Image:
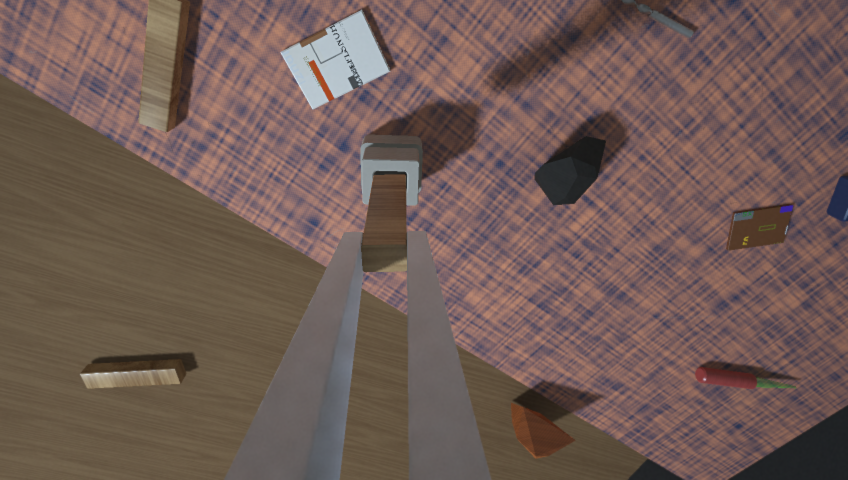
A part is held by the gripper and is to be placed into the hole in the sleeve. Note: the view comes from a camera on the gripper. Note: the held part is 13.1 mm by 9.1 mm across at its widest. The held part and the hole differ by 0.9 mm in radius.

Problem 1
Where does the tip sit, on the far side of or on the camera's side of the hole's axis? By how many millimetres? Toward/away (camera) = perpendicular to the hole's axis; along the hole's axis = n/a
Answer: Camera's side, 7.3 mm

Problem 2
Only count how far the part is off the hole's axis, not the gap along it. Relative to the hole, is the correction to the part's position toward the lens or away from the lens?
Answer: Away from the lens

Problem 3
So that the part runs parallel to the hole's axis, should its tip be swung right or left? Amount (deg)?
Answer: 0°

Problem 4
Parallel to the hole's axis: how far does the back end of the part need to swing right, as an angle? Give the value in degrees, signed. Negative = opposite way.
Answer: 0
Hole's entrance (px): (390, 183)
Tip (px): (389, 185)
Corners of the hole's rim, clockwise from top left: (373, 171), (407, 171), (406, 194), (374, 194)
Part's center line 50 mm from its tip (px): (385, 245)
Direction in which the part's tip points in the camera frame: [-0.04, -0.47, 0.88]
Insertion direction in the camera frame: [-0.04, -0.47, 0.88]
